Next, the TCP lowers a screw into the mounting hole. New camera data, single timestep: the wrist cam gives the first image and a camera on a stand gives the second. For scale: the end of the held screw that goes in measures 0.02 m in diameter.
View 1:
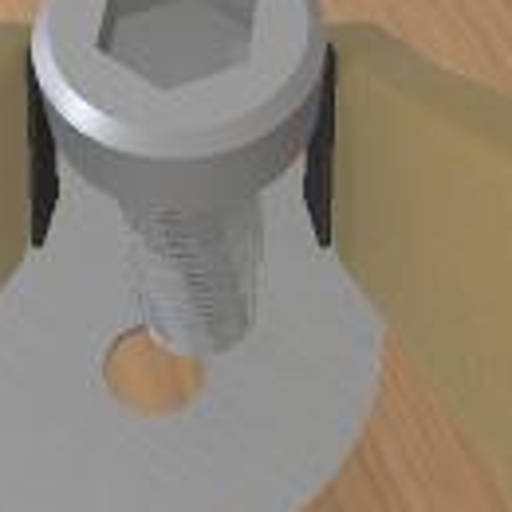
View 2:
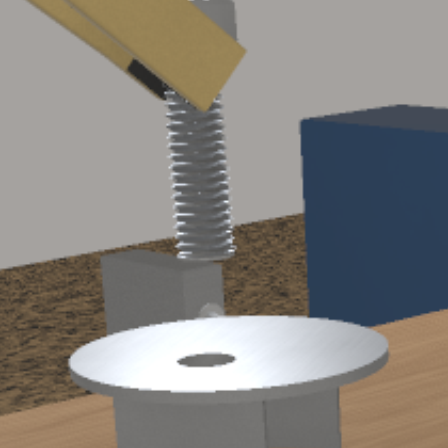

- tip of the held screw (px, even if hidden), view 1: (198,306)
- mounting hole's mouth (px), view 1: (154,368)
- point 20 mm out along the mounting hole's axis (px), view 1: (152,336)
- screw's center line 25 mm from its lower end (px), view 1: (194,246)
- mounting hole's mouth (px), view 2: (206,360)
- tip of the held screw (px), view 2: (206,257)
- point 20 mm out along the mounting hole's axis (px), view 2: (202,302)
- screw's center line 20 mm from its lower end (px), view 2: (201,195)
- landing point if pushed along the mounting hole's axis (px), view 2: (213,365)
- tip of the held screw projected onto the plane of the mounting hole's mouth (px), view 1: (196,369)
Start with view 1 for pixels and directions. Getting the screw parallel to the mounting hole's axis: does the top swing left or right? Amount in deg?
2° right
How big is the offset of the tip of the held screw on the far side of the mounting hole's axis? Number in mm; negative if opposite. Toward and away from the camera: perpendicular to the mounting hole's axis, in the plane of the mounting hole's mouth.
0
